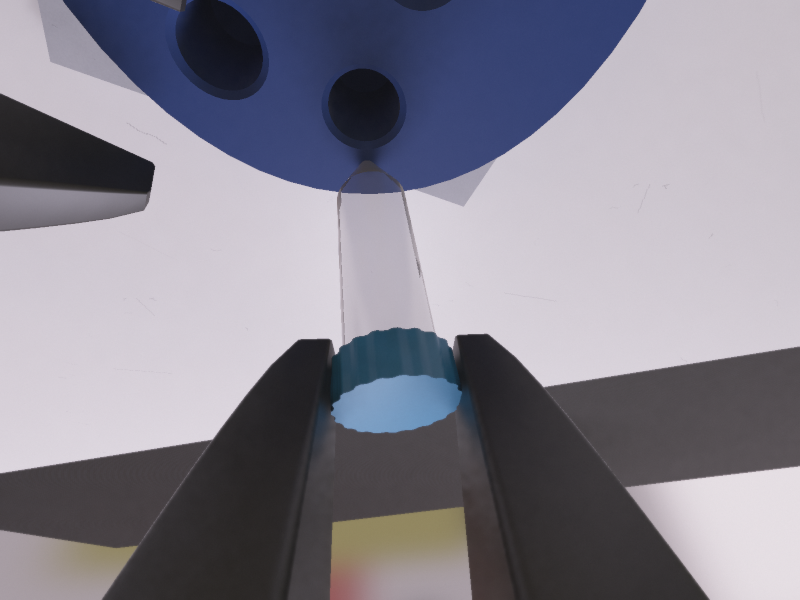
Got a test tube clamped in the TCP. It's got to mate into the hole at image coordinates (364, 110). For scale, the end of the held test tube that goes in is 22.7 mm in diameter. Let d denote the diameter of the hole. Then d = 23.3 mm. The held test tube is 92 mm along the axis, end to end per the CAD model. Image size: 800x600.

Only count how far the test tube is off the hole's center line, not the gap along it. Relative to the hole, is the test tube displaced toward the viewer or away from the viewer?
Away from the viewer
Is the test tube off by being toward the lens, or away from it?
Away from the lens, 20.4 mm.
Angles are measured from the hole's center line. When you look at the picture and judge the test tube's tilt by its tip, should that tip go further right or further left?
The tip should go further right.
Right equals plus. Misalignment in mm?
0.7 mm
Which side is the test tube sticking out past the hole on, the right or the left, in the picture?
right
